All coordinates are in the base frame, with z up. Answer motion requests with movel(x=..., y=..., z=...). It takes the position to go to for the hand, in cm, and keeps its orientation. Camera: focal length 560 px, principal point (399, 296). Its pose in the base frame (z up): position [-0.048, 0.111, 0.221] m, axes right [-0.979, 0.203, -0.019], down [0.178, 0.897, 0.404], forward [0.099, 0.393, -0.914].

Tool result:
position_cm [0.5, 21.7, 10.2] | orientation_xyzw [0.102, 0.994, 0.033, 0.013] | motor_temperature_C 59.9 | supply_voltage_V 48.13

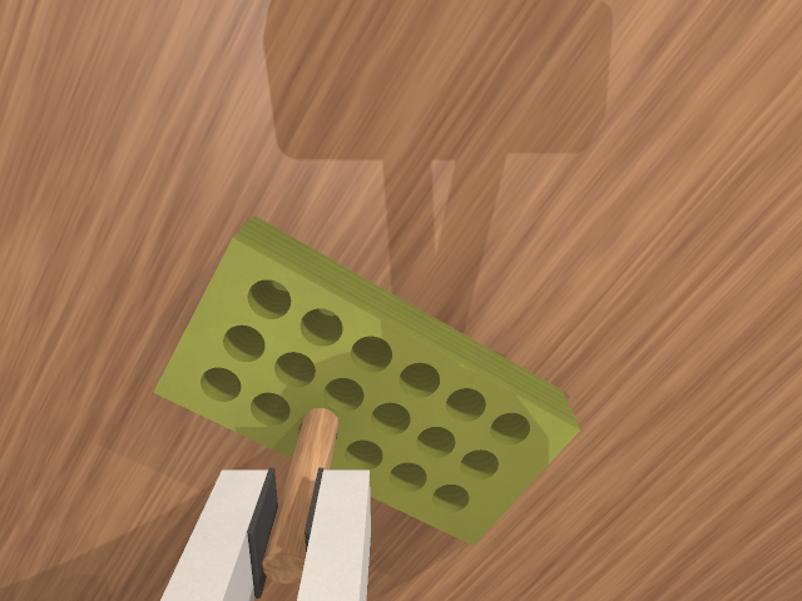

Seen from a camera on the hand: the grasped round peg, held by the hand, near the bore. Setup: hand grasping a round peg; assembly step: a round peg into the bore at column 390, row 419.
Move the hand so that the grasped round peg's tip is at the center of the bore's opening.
movel(x=-1.8, y=22.1, z=10.1)

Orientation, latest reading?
[0.102, 0.994, 0.033, 0.013]
